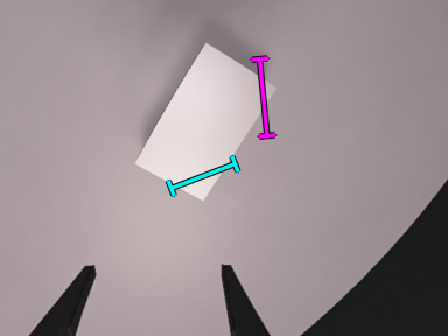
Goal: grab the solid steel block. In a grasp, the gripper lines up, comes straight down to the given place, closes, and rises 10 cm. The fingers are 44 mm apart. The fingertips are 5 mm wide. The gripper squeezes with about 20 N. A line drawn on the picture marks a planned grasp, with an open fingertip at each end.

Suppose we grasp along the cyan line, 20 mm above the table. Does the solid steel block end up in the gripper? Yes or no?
No
